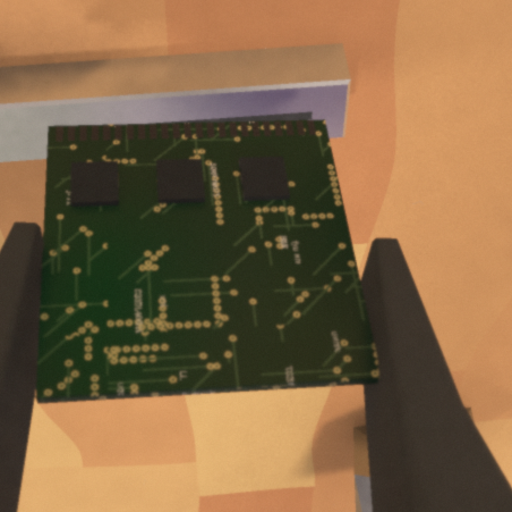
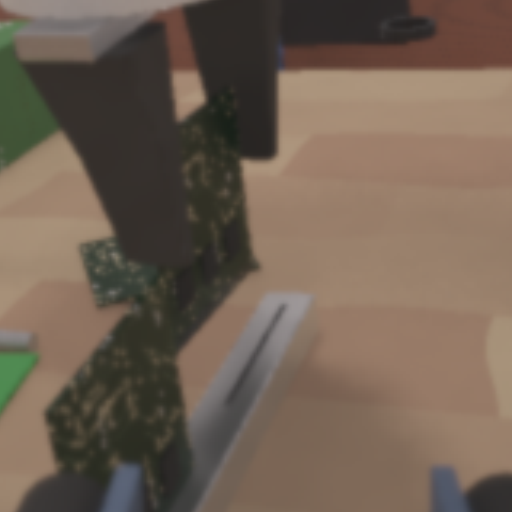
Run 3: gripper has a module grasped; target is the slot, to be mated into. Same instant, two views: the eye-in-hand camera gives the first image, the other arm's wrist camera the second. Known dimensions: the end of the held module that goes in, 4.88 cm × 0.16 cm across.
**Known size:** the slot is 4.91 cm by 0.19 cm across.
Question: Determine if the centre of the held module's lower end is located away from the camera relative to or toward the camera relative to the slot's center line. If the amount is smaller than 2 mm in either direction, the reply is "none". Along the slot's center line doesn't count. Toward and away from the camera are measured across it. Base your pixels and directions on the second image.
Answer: Away

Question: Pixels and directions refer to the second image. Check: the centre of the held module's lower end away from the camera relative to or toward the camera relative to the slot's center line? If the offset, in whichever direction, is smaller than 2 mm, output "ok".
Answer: Away

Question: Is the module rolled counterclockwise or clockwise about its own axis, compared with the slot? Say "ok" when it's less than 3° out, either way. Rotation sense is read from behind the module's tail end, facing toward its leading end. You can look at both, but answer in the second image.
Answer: Clockwise

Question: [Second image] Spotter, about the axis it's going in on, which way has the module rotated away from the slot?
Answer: Clockwise

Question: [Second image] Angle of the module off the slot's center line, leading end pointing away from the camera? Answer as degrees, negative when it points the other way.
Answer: -0.7

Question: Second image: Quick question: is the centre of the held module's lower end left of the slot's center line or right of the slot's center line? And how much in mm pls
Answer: Left, 9.3 mm
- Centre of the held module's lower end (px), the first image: x=189, y=125
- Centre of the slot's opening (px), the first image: x=187, y=124
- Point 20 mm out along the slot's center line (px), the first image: x=191, y=201
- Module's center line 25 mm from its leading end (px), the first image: x=198, y=234
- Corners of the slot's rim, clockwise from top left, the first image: x=60, y=129, x=311, y=111, x=311, y=119, x=62, y=137
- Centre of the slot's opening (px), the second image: x=257, y=350
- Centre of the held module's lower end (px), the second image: x=215, y=309
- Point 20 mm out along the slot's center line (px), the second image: x=248, y=282
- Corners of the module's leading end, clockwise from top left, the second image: x=248, y=268, x=253, y=268, x=177, y=356, x=171, y=355
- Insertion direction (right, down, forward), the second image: [0.11, 0.93, 0.36]
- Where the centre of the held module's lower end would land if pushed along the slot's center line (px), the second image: x=221, y=346
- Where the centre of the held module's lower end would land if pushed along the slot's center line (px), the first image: x=186, y=81
